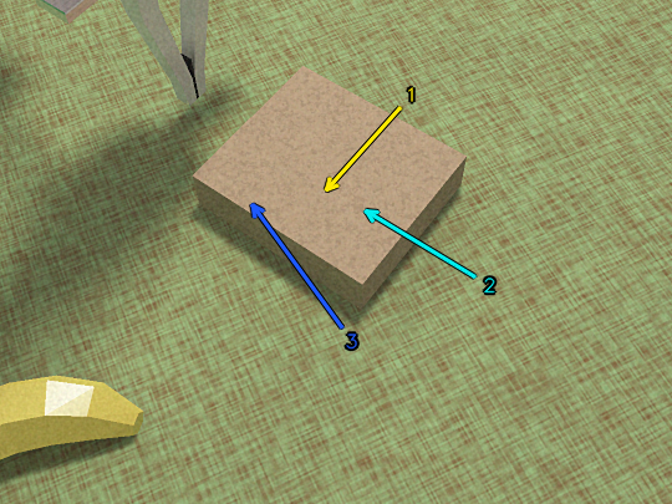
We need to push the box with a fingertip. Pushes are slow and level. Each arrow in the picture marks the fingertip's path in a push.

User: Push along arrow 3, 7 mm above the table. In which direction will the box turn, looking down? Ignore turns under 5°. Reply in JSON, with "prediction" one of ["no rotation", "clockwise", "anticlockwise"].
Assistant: {"prediction": "clockwise"}
